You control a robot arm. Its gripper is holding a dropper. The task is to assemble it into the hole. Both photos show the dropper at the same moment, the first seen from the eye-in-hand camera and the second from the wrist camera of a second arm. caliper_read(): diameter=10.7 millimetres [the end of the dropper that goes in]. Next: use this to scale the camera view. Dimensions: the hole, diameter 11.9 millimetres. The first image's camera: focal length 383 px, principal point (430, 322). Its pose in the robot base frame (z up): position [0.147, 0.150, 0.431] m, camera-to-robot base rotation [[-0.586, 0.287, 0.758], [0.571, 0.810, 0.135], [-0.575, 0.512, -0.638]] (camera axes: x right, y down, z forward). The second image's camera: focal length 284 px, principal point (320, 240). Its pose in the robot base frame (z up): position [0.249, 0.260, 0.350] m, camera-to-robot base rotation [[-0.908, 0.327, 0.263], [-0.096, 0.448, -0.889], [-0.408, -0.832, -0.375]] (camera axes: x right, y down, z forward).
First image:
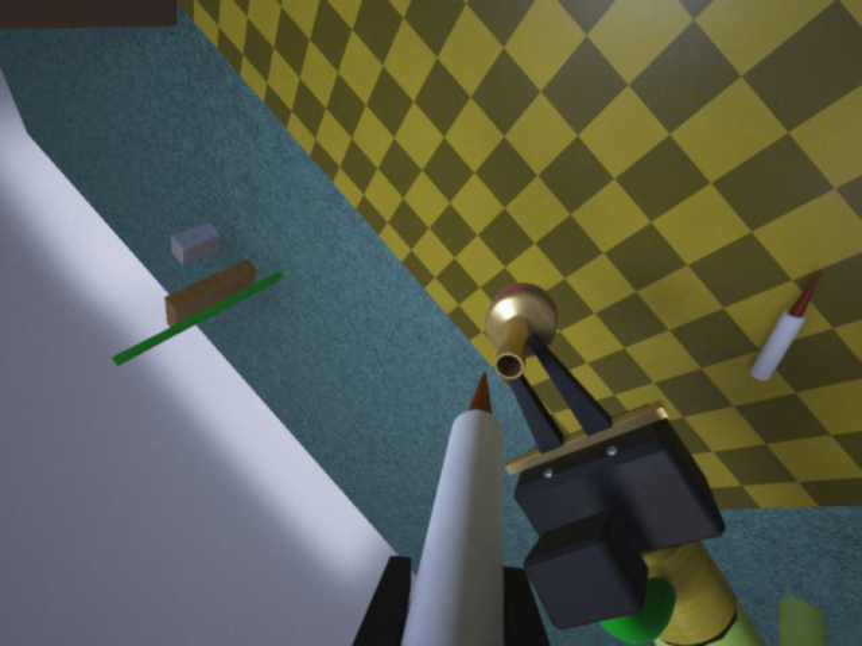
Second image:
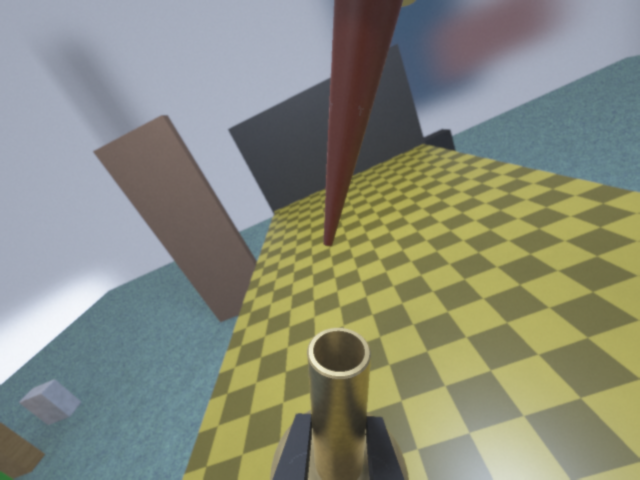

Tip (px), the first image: (484, 374)
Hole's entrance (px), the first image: (508, 366)
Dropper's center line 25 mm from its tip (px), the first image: (481, 402)
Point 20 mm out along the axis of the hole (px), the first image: (503, 387)
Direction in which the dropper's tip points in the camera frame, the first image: [0.18, -0.29, 0.94]
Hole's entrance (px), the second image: (338, 349)
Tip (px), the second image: (327, 244)
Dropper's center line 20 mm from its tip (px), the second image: (342, 153)
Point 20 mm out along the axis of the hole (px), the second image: (338, 276)
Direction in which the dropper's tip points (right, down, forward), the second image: [-0.13, 0.88, 0.46]
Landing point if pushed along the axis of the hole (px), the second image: (329, 319)
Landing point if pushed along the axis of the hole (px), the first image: (492, 352)
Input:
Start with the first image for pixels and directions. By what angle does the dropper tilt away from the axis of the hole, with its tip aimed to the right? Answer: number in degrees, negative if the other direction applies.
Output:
-6
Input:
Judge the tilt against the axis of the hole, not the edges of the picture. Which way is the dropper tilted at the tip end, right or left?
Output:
Left
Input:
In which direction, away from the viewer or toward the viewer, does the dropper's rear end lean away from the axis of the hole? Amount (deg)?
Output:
7° toward
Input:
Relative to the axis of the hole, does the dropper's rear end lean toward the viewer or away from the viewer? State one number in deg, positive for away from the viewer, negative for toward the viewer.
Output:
-7
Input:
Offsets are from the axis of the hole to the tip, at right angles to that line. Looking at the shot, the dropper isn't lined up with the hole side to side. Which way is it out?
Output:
Left
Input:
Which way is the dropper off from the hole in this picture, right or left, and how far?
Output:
Left, 9 mm
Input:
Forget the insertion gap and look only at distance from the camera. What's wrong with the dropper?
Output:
Too close to the camera.
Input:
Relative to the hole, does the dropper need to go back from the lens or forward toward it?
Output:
Back from the lens, 4 mm.
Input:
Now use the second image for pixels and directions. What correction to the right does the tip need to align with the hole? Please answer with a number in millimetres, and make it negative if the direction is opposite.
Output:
2
